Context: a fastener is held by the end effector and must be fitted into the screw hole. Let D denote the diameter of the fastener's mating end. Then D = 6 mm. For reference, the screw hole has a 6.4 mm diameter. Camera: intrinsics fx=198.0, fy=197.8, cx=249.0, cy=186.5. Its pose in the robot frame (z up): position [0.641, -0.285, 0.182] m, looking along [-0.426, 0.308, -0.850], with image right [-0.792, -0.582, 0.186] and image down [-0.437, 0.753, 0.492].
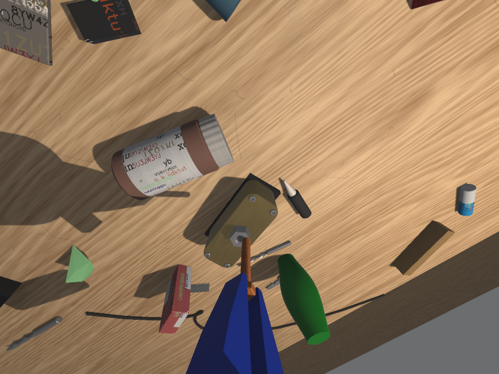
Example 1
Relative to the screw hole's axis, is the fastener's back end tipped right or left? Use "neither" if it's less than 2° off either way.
neither
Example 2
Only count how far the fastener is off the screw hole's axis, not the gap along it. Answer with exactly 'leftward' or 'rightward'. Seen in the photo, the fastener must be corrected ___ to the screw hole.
leftward
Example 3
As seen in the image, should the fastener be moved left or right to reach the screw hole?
Left
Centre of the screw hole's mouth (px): [240, 239]
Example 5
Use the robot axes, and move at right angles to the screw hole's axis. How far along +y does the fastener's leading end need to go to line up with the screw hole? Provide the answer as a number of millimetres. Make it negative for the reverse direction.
18.5
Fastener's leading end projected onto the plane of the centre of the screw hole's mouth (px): [246, 221]
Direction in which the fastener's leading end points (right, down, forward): [0.00, -0.38, 0.93]
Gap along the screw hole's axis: 25.4 mm
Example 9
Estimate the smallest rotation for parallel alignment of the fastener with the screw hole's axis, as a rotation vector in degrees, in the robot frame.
[0, 0, 0]
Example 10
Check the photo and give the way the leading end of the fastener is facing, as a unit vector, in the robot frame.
[-0.23, 0.00, -0.97]
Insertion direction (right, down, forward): [0.00, -0.38, 0.93]
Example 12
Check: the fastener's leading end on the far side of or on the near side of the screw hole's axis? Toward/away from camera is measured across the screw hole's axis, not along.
Near side
